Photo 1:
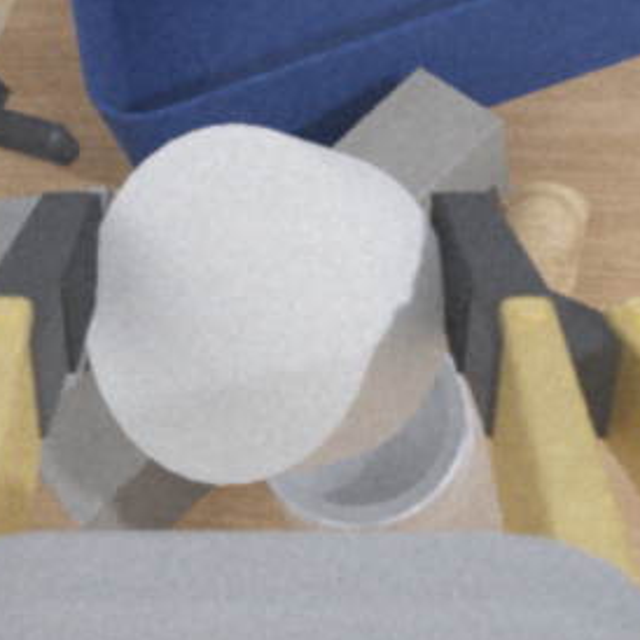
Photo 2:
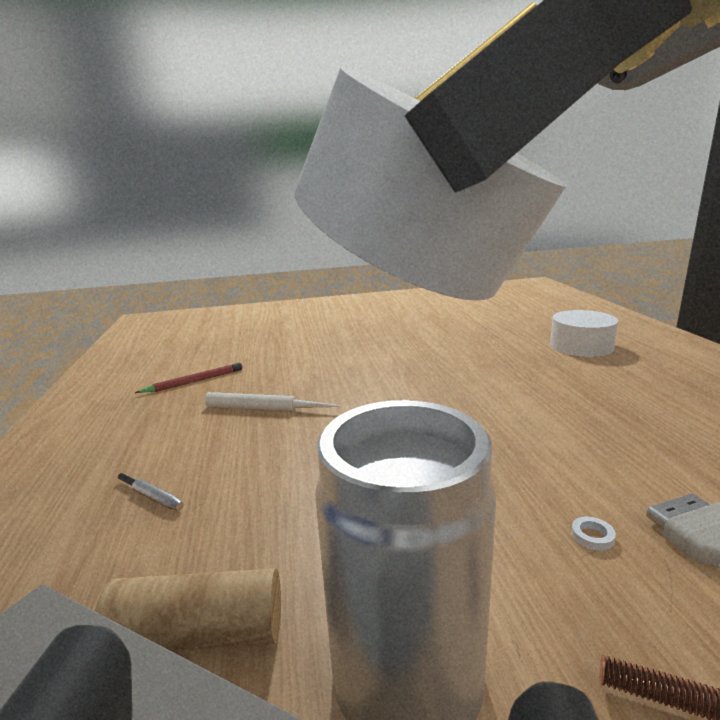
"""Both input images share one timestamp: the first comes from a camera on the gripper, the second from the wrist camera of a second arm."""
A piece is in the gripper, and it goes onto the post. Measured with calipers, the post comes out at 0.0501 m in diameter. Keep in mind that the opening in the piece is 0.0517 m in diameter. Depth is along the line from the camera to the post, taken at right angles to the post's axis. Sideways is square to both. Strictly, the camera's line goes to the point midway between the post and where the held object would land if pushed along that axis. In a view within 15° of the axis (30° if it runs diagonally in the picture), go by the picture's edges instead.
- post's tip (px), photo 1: (357, 413)
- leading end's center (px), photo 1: (305, 303)
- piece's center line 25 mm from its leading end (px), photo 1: (227, 299)
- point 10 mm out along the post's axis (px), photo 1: (349, 397)
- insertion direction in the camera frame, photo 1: [0.24, 0.55, 0.80]
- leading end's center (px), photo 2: (398, 237)
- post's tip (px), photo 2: (403, 437)
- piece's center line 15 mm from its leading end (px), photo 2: (427, 180)
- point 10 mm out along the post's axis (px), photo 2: (402, 406)
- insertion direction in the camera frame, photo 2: [0.05, 0.93, 0.37]
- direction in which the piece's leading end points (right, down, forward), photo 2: [-0.41, 0.77, 0.50]
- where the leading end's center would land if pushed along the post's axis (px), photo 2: (402, 436)
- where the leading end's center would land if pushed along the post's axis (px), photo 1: (358, 413)

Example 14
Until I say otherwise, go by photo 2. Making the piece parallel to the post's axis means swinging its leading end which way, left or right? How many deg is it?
right, 28°

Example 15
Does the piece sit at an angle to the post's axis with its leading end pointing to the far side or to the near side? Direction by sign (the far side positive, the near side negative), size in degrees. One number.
10

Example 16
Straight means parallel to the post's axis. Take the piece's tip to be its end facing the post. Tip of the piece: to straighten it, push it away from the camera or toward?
Toward

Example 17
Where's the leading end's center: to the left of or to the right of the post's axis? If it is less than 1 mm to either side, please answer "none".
none

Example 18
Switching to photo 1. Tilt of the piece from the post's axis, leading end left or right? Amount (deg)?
right, 26°

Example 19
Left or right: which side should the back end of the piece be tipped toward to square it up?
Right
